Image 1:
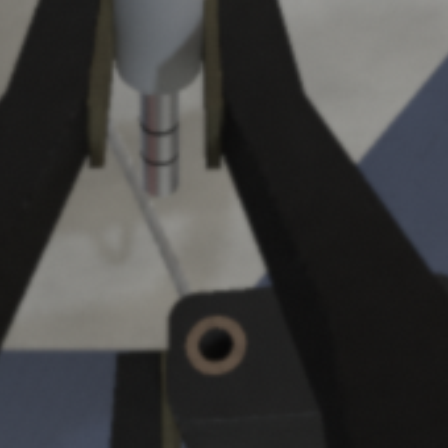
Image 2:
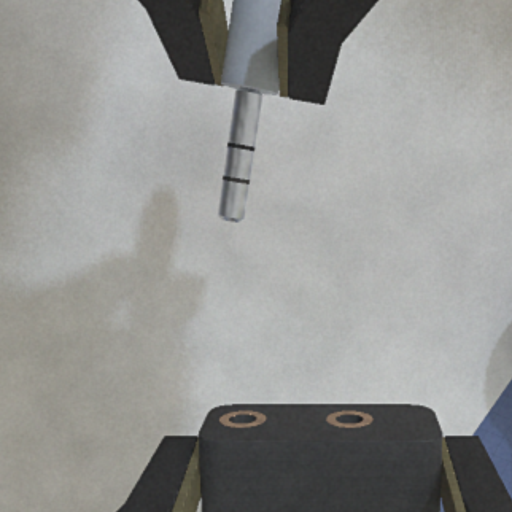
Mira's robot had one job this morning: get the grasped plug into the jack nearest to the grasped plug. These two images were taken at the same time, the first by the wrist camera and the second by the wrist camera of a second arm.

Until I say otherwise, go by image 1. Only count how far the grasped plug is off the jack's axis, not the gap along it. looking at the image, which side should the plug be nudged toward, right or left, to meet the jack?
right

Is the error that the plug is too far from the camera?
Yes

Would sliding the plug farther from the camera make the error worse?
Yes

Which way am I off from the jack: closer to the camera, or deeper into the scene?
Deeper into the scene.

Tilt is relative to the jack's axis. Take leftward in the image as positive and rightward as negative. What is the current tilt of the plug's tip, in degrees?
10°

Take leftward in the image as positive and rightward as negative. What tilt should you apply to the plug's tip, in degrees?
-10°

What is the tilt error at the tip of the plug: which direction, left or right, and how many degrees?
Left, 10°
